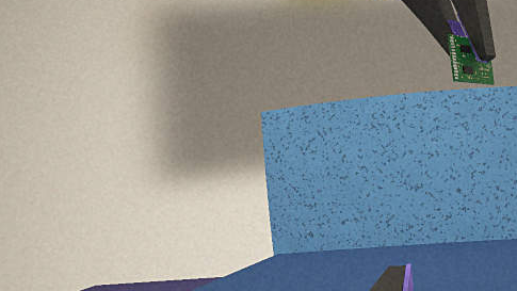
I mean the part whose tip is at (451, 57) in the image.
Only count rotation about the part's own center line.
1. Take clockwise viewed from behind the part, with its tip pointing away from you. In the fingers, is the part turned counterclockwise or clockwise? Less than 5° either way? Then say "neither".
Counterclockwise
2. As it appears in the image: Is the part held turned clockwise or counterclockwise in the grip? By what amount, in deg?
18° clockwise
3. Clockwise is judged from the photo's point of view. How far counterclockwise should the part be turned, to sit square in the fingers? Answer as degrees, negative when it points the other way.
18
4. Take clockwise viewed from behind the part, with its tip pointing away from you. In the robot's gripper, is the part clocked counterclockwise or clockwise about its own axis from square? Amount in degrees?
18° counterclockwise
